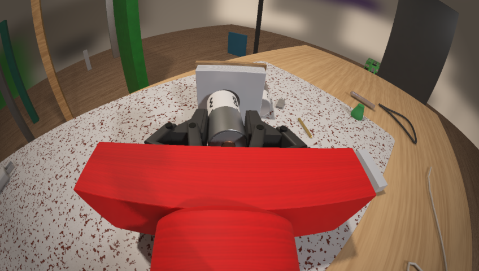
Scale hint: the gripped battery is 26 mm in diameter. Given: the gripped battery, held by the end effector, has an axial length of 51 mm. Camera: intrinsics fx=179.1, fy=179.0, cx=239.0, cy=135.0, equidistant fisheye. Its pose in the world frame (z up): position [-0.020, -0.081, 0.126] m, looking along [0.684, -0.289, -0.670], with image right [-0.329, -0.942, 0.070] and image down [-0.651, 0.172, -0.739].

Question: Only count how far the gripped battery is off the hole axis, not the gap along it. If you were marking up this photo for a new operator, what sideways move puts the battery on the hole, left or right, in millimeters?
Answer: Right, 3 mm
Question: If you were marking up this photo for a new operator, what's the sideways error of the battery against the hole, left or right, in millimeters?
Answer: Left, 3 mm
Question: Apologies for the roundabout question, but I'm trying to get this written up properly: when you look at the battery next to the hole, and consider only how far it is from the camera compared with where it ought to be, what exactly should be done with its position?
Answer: Move it farther from the camera
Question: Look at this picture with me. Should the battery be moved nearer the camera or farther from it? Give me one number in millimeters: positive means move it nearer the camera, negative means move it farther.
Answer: -5 mm
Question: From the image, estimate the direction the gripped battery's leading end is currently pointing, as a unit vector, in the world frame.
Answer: [0.98, -0.18, 0.00]
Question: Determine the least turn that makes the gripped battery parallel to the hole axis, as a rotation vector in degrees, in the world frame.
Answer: [0, 0, -6]
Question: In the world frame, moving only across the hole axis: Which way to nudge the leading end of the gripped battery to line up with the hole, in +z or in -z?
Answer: -z
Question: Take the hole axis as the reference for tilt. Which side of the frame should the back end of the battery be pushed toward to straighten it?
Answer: Left
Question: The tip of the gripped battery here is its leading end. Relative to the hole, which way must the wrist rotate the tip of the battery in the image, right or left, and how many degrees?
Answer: Right, 6 degrees
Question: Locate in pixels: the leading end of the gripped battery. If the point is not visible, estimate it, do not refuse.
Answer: [222, 103]
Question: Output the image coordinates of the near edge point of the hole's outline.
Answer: [226, 89]
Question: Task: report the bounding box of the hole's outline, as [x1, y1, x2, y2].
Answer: [210, 89, 239, 114]
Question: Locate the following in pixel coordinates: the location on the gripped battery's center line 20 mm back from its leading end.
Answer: [224, 117]
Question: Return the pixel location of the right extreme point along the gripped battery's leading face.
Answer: [237, 103]
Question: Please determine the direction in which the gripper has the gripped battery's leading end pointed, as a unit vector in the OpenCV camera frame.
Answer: [-0.15, -0.67, 0.72]
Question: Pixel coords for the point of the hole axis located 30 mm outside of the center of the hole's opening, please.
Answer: [224, 122]
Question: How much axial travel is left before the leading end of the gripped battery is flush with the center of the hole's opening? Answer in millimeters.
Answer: 10 mm
